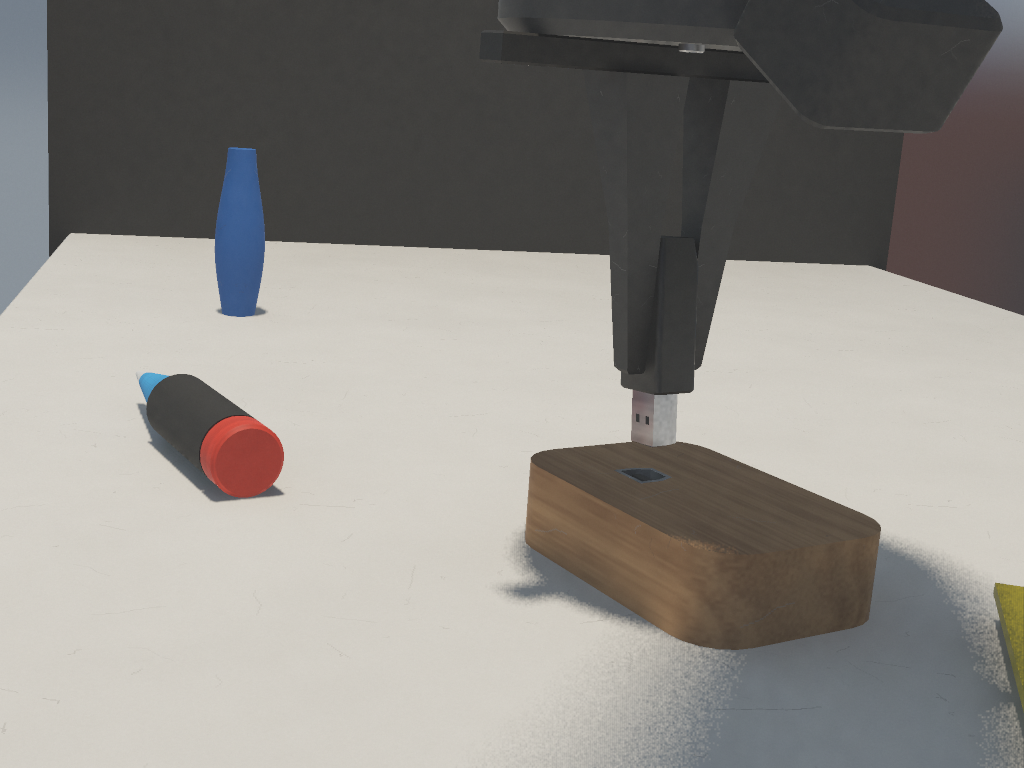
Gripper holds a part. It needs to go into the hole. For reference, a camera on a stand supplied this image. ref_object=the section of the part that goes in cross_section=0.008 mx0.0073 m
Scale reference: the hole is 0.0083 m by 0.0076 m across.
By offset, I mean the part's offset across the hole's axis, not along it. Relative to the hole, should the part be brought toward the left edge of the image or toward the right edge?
It should be brought toward the left edge.

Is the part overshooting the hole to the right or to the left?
right

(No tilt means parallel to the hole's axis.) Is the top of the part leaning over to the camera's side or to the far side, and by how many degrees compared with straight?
To the far side, 4 degrees.

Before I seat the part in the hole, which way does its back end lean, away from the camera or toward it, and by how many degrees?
Away from the camera, by 4 degrees.

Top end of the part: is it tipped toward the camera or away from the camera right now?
away

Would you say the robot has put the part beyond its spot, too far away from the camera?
No

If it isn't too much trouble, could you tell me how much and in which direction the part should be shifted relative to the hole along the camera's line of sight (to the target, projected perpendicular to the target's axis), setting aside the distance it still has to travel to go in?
2 mm away from the camera

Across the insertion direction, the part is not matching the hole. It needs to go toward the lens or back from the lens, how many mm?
Back from the lens, 2 mm.

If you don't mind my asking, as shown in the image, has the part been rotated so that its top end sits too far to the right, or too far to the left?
Its top end sits 3° too far to the left.
